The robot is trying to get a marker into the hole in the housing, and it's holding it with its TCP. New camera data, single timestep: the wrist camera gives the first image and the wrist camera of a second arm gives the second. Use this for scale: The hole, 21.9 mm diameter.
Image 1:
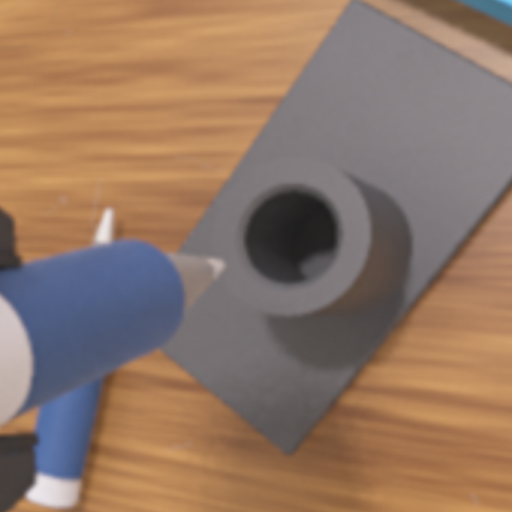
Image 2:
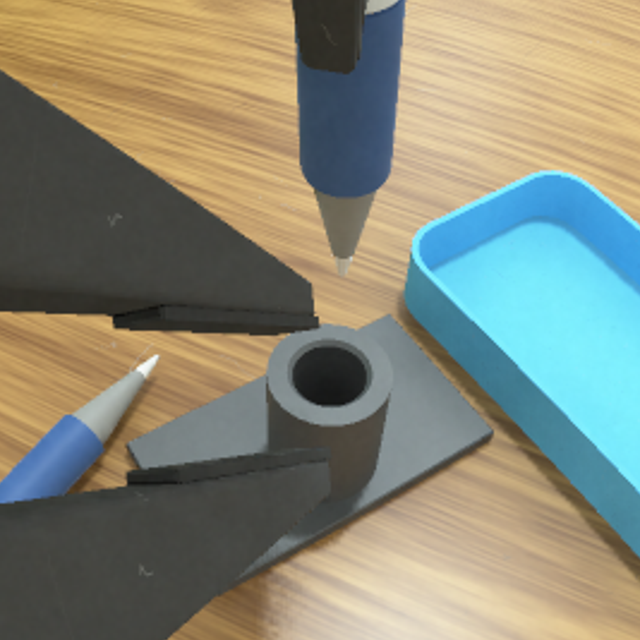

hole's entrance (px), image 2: [329, 372]
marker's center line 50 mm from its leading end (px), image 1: [101, 308]
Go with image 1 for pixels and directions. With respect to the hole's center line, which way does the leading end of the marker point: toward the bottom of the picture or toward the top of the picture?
up
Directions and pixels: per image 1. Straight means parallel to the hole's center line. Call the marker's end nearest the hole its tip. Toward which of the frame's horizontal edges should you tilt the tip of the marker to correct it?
Toward the bottom edge
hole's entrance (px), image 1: [287, 236]
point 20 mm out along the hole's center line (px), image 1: [259, 230]
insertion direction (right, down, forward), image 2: [0.00, 0.57, 0.82]
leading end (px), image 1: [219, 265]
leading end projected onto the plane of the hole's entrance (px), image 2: [330, 401]
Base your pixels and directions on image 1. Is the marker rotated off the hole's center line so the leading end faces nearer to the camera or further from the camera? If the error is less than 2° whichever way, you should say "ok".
further
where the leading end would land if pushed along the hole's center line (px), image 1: [303, 276]
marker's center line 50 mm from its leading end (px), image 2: [346, 128]
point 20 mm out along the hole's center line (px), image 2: [333, 328]
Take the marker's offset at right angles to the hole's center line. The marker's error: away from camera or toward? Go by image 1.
Toward the camera.
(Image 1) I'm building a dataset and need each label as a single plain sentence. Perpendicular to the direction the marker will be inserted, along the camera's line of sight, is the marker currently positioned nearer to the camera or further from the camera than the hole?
It is positioned nearer to the camera.
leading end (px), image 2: [342, 273]
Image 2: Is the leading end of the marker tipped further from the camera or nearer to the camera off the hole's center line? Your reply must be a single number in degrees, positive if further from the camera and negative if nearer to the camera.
10
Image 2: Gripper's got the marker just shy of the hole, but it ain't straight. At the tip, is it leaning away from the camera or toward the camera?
Away
